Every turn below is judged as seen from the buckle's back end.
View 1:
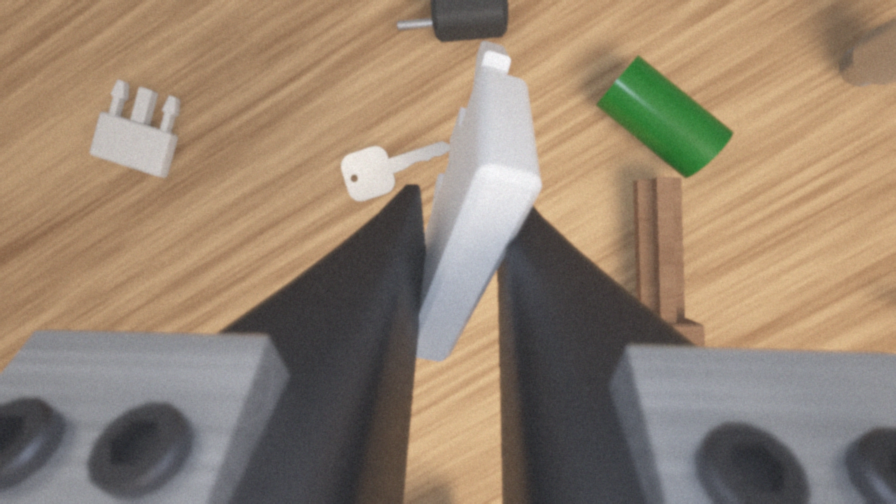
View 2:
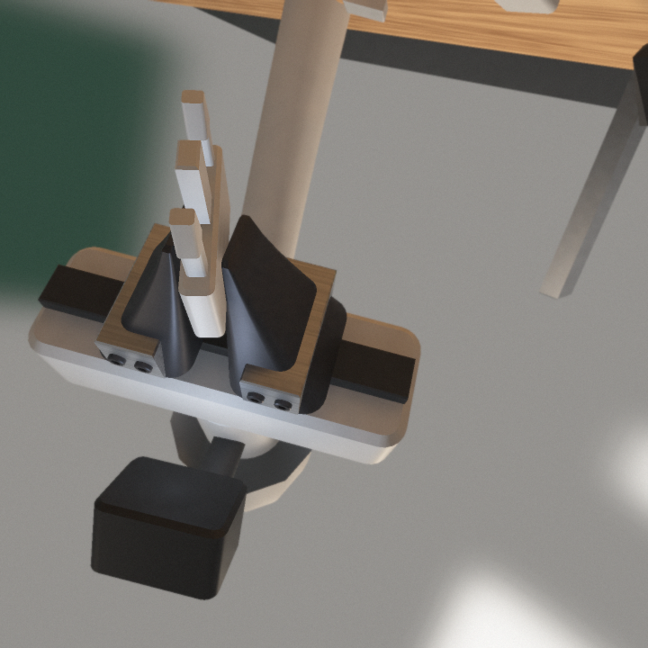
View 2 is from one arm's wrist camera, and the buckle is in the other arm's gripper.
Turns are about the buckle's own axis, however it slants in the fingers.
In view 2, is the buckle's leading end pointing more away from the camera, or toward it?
toward

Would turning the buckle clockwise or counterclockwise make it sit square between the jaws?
counterclockwise
